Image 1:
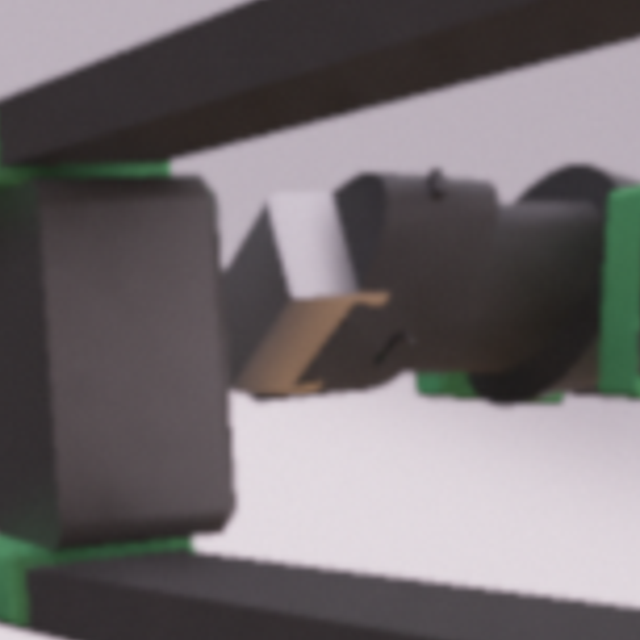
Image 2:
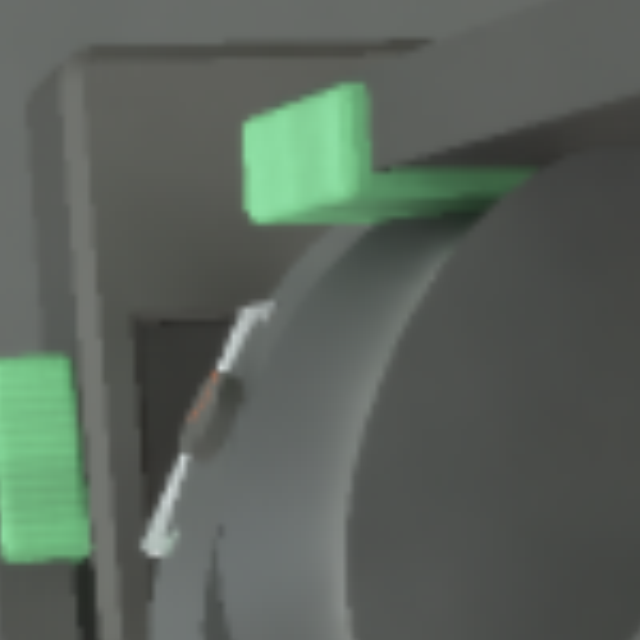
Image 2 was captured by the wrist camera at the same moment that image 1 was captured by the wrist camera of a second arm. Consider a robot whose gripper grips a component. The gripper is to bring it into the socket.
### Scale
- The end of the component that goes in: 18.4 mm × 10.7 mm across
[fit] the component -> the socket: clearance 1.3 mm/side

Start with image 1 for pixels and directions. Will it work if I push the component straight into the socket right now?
Not yet. Roll the component 28° anticlockwise, as seen from its rear end. Then guide it straight in.

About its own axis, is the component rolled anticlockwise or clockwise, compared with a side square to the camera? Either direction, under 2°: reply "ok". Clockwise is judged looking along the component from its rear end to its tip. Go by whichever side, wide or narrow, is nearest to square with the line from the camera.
clockwise

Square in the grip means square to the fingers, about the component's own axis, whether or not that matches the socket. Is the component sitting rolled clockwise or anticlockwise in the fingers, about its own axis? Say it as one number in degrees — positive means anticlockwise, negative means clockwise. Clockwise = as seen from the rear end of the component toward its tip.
-28
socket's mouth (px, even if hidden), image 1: (169, 311)
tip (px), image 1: (247, 297)
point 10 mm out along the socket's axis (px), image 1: (271, 305)
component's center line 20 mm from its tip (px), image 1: (443, 292)
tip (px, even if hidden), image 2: (256, 459)
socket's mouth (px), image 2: (242, 460)
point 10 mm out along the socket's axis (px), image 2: (277, 458)
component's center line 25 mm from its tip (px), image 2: (369, 453)
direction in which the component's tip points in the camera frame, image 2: [-0.33, 0.00, 0.94]
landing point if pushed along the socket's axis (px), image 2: (230, 461)
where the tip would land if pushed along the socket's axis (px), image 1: (169, 301)
